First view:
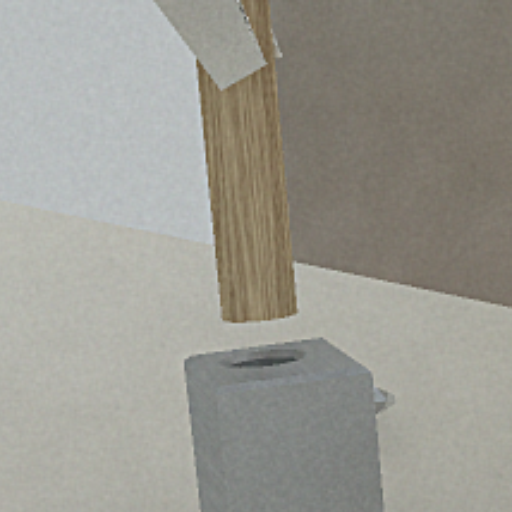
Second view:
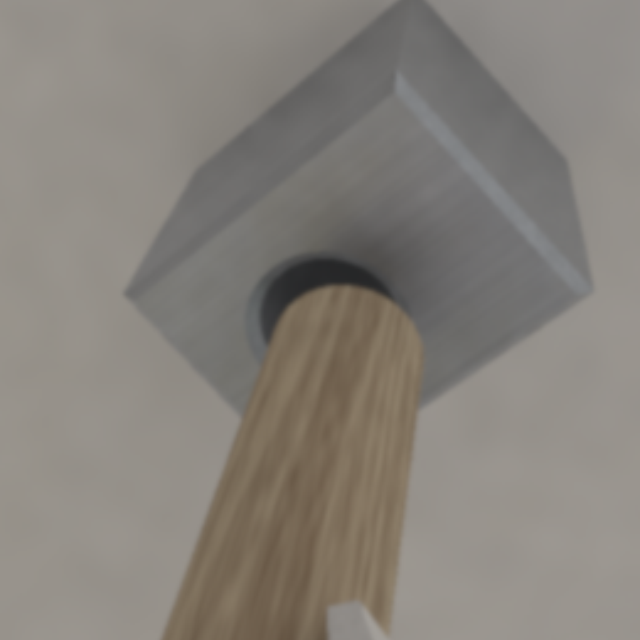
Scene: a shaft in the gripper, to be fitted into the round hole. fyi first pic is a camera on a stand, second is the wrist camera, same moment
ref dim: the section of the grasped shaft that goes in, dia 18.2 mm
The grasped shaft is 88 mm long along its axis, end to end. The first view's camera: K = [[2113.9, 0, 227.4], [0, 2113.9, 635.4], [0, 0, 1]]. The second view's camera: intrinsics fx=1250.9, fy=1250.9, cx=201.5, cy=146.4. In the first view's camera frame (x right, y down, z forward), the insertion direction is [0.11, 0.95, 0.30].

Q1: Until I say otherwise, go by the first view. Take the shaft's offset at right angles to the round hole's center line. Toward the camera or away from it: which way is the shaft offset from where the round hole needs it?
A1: Toward

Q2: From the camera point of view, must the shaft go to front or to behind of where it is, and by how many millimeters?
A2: To behind, 4.3 mm

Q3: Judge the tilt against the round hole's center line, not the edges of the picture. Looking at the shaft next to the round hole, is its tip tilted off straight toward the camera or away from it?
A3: Its tip is tilted off toward the camera.

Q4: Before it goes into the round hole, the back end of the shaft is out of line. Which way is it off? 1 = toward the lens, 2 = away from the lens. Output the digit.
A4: 2

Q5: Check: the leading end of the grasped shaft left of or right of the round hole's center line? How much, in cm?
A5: right, 0.03 cm

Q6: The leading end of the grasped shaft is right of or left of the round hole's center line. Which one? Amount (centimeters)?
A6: right, 0.03 cm
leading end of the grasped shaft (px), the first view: (259, 316)
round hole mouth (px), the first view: (262, 358)
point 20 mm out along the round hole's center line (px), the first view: (254, 276)
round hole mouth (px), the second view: (327, 328)
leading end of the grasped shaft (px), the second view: (347, 354)
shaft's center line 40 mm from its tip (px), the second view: (294, 569)
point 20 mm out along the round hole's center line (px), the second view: (309, 409)
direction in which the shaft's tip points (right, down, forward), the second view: [0.23, -0.34, 0.91]
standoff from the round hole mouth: 1.10 cm
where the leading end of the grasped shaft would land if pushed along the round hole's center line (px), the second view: (355, 312)
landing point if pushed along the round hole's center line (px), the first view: (264, 361)
